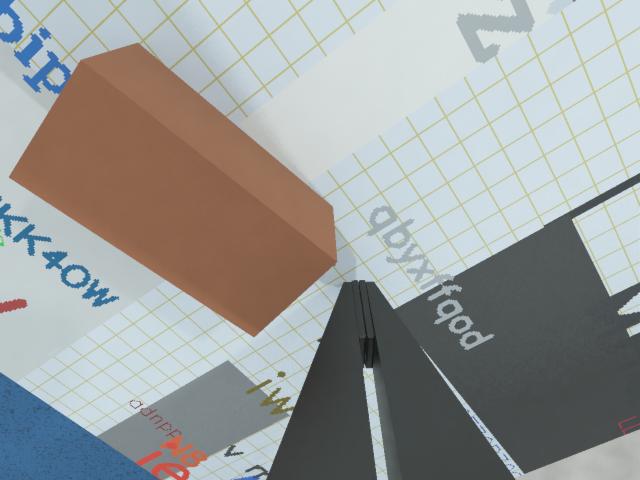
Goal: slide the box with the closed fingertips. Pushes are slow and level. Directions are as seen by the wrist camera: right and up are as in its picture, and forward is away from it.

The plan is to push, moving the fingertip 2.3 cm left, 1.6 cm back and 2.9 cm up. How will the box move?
It slides, and turns counterclockwise by about 10° (seen from above).

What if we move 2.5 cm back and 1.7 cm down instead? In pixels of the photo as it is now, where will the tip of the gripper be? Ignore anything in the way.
(366, 373)

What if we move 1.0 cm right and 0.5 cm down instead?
(390, 311)
